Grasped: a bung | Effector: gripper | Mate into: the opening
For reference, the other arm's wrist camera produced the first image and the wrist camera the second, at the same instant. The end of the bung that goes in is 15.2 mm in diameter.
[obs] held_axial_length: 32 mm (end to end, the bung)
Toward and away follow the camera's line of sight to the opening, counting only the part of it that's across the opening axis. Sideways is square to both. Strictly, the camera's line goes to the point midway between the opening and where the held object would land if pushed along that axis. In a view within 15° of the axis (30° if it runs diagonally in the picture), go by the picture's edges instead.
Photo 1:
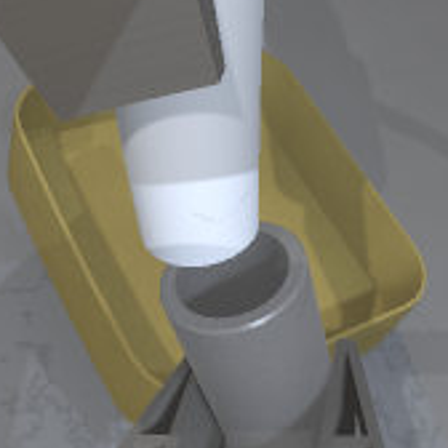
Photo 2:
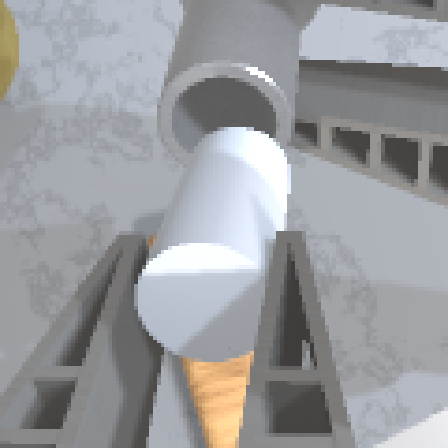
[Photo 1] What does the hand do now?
Swing the bung's tail end 9 degrees left, pivoting on its tip. Move the bung 0.19 cm right and 0.26 cm away from the camera. Then push it straight in.
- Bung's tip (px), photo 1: [199, 223]
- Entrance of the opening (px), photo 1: [231, 271]
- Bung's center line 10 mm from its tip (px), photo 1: [192, 155]
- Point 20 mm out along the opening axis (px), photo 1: [193, 151]
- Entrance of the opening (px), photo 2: [223, 123]
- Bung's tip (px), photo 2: [238, 174]
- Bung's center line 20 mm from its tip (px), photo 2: [219, 249]
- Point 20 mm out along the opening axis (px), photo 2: [209, 207]
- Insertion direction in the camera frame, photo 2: [-0.10, -0.65, 0.75]
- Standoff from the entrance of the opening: 1.17 cm
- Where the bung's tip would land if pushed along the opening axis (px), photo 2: [245, 127]
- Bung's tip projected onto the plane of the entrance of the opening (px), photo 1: [222, 289]
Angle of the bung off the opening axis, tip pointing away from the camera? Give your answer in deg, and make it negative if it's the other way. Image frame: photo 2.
9
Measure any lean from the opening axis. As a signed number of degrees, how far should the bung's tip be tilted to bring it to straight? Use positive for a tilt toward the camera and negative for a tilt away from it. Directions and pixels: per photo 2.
+9°
